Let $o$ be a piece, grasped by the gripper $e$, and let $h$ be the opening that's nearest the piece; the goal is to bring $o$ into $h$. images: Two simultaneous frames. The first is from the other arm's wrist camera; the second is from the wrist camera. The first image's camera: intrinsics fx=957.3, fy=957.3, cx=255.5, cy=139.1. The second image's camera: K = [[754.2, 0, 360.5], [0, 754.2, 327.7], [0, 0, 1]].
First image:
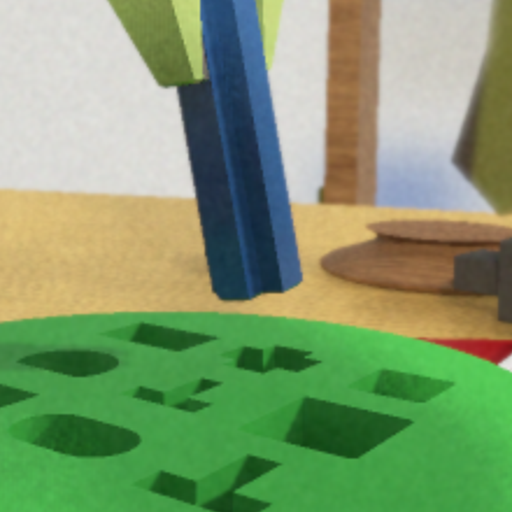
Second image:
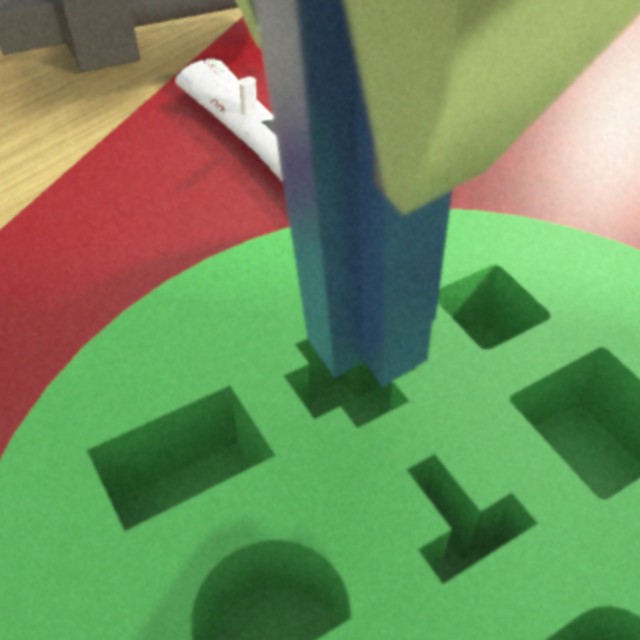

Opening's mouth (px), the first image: [269, 358]
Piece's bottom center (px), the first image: [258, 290]
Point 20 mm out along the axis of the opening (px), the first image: [271, 267]
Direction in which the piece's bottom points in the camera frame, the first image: [0.17, 0.98, 0.05]
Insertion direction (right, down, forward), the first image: [-0.02, 1.00, 0.04]
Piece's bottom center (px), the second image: [371, 331]
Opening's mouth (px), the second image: [350, 372]
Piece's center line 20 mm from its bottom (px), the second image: [371, 254]
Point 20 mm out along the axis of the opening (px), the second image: [355, 292]
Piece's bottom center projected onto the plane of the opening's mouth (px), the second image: [366, 392]
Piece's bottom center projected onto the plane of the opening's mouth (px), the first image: [256, 363]

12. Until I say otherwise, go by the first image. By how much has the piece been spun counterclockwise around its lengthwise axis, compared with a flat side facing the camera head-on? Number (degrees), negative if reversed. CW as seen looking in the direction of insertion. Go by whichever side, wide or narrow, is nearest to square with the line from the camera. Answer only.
-35.9

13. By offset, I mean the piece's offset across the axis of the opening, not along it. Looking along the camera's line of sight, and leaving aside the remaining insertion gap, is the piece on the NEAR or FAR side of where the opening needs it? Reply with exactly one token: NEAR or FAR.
NEAR

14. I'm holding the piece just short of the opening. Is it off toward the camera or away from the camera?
It's off toward the camera.

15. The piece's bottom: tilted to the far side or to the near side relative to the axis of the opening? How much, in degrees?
0.9 deg to the far side

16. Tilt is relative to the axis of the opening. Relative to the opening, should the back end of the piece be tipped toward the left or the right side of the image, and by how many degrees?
Toward the right side, 11.0 degrees

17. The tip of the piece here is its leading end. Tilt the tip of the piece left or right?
Left

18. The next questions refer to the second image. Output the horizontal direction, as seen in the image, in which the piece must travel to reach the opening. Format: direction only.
left
